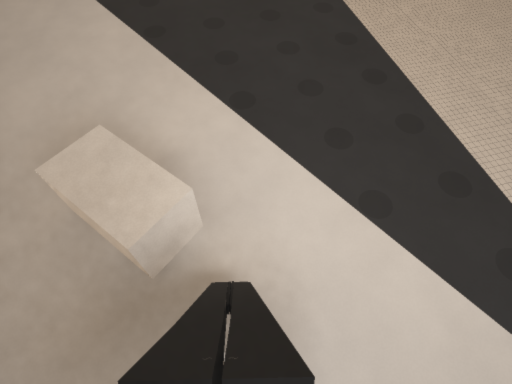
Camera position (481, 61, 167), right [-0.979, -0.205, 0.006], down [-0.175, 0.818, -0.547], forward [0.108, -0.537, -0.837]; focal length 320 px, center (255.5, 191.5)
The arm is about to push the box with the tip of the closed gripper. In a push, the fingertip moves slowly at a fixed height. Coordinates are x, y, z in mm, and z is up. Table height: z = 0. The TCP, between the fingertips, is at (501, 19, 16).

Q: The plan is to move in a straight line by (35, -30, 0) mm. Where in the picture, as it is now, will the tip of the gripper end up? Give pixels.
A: (181, 218)

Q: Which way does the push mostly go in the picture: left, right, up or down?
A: up

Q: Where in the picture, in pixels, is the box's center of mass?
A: (125, 200)

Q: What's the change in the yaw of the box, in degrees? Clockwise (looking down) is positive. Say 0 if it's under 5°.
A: -7

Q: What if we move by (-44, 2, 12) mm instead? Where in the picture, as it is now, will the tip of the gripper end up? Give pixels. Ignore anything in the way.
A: (329, 302)

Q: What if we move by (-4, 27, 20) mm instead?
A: (221, 342)

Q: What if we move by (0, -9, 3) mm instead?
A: (235, 264)

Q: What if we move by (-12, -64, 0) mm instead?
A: (279, 181)
